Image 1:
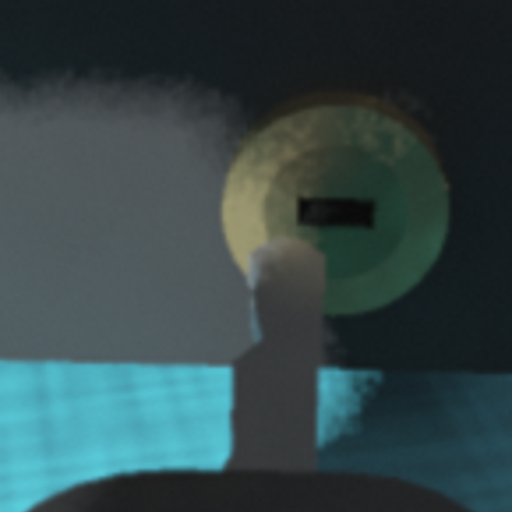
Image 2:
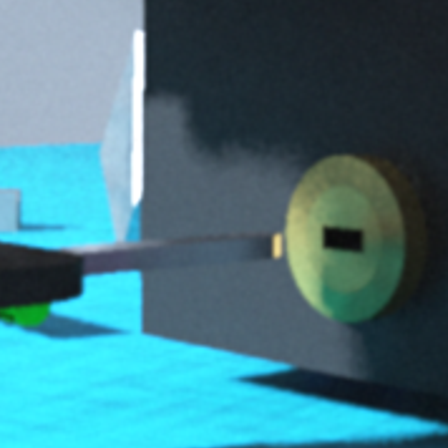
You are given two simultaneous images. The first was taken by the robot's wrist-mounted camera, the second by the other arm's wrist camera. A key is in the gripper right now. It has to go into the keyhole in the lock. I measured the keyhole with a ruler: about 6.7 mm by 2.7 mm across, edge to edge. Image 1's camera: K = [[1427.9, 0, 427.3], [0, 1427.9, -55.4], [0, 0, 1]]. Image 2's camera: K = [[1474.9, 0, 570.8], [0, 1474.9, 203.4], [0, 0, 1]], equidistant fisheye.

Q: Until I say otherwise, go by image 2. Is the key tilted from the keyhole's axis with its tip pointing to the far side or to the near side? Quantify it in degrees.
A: 0°
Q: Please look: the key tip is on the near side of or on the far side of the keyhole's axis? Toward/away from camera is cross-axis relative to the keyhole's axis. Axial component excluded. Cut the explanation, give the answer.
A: far side
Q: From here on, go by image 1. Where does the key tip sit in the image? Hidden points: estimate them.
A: (285, 251)
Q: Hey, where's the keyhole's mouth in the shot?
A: (335, 212)
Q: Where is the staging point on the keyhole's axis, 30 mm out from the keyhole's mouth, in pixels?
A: (329, 406)
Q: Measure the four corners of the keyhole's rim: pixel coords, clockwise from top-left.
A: (297, 196), (375, 199), (374, 228), (296, 226)
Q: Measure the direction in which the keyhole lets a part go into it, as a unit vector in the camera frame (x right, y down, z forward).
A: [-0.05, -0.24, 0.97]
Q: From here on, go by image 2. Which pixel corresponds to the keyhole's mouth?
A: (342, 239)
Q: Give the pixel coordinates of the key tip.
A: (274, 243)
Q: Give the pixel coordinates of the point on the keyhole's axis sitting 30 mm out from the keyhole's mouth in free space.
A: (134, 257)
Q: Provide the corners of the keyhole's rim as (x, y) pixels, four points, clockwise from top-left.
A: (322, 225), (363, 229), (363, 253), (322, 248)
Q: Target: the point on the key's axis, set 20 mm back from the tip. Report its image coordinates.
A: (134, 255)
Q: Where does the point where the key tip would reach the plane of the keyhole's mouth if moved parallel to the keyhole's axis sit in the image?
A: (319, 239)
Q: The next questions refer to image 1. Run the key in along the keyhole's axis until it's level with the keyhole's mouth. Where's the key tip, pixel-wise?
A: (289, 214)
